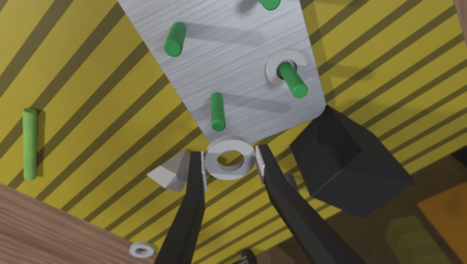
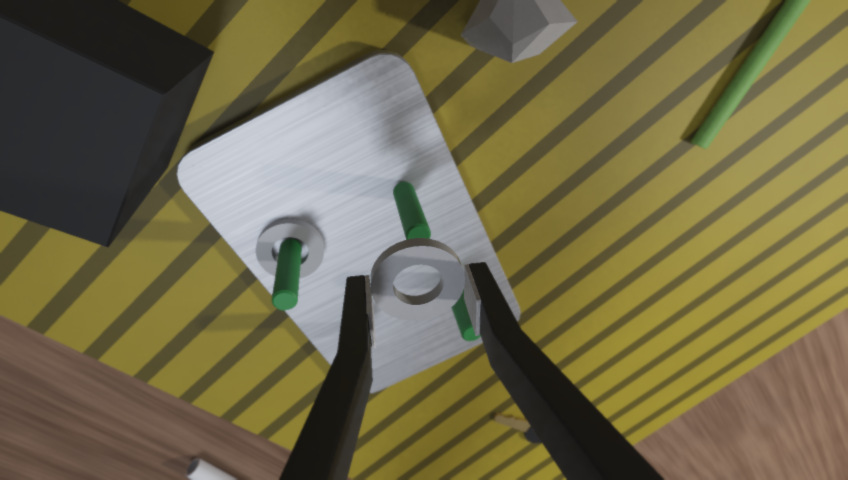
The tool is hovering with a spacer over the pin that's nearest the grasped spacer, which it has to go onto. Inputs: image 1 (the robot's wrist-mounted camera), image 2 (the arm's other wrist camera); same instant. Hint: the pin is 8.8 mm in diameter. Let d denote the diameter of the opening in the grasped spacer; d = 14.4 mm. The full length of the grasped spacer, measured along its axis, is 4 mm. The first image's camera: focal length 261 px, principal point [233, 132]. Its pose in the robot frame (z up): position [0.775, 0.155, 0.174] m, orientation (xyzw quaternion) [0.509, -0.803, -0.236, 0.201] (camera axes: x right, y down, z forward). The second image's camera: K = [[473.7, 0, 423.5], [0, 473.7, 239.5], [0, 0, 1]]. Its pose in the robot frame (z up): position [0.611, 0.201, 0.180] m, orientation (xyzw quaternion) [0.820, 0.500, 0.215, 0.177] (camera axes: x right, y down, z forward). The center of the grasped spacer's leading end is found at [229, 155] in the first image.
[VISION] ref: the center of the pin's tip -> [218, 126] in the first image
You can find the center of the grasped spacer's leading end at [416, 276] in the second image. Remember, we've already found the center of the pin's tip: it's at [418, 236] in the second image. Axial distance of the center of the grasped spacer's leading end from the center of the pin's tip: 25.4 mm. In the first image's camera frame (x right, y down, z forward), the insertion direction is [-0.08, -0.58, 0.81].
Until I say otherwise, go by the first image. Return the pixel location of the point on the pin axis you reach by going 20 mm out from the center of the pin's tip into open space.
[219, 147]
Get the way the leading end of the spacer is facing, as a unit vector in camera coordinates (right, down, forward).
[-0.13, -0.55, 0.83]
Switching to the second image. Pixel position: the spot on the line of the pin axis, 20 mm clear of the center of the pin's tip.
[429, 269]
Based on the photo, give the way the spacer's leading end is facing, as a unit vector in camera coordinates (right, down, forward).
[-0.13, -0.55, 0.83]
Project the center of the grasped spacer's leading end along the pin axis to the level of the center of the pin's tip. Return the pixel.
[404, 232]
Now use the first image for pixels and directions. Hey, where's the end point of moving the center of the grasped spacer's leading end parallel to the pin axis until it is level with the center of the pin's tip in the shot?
[226, 128]
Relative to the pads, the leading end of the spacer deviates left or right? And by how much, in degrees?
Unclear from this view: probably between 21.0 degrees left and 9.0 degrees right. I'd look again from closer, or from another side.
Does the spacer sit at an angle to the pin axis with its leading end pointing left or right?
Left
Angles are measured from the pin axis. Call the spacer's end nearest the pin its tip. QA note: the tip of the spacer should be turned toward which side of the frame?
Right
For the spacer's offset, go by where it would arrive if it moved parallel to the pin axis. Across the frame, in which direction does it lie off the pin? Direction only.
right
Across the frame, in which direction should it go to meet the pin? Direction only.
left
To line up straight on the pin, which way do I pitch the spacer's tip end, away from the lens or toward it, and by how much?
Toward the lens, 2.3°
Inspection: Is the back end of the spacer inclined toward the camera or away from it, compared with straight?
The back end is inclined 2.3° toward the camera.
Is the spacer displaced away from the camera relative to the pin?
Yes
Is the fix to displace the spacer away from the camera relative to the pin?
No
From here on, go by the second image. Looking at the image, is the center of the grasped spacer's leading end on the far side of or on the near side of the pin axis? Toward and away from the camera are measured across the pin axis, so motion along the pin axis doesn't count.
Near side
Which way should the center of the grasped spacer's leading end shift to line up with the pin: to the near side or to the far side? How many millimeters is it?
Far side, 3.0 mm
